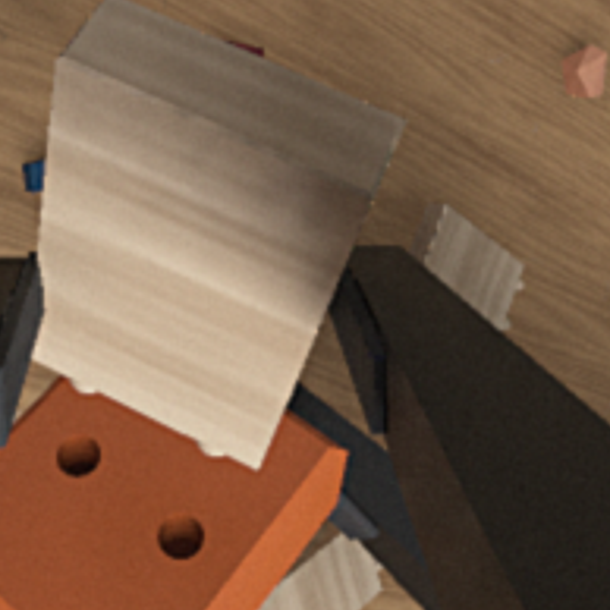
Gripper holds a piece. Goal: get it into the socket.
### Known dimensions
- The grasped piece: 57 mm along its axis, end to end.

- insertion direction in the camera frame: [-0.02, 0.71, 0.70]
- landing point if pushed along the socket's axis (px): (152, 465)
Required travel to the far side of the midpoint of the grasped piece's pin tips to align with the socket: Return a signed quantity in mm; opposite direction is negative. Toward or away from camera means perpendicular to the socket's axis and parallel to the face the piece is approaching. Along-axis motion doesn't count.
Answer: -4
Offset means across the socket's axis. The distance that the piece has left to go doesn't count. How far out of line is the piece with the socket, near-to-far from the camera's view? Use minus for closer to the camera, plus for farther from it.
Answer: +4 mm
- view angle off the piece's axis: 26.9 degrees
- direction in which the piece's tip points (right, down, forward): [-0.15, 0.67, 0.72]
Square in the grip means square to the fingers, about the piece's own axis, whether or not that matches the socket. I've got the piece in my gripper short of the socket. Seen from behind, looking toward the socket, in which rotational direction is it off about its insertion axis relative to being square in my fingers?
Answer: Clockwise
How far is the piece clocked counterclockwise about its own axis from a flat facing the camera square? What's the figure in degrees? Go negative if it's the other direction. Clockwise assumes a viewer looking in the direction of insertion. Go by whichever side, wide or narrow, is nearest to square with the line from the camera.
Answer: -12.1
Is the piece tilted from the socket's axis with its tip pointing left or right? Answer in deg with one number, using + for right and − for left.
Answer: -7.3
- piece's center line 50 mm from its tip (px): (219, 140)
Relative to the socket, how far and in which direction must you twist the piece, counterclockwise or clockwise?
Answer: Twist it 14.4° clockwise.
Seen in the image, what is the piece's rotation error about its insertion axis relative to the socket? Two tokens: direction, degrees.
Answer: anticlockwise 14.4
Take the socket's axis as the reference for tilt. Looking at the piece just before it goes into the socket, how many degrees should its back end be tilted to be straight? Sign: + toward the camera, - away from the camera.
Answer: -3.2°
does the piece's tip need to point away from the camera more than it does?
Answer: no
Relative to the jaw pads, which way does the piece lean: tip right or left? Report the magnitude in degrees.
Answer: left, 8.6 degrees
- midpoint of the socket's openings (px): (128, 495)
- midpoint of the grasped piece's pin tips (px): (151, 407)
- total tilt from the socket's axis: 7.9 degrees
